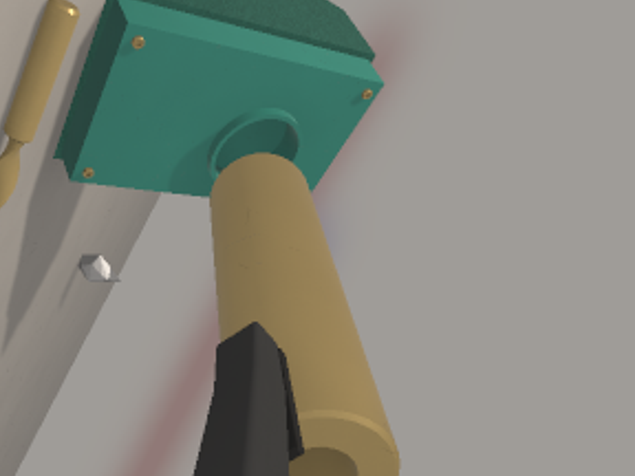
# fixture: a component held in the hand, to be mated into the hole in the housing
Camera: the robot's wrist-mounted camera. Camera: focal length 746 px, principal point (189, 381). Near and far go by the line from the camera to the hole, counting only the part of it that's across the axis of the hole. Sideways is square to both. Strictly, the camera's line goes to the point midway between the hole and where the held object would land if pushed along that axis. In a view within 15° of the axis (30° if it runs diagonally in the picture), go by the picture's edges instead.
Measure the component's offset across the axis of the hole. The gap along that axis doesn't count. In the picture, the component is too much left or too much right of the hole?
Too much left
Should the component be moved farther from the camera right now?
Yes
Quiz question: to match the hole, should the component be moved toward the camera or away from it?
Away from it
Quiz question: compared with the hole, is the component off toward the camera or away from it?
Toward it
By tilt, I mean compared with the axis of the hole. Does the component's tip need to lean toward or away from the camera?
It needs to lean toward the camera.
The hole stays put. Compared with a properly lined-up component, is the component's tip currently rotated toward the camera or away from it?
The tip is rotated 27° away from the camera.
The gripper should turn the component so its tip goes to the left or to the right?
So the tip goes to the left.
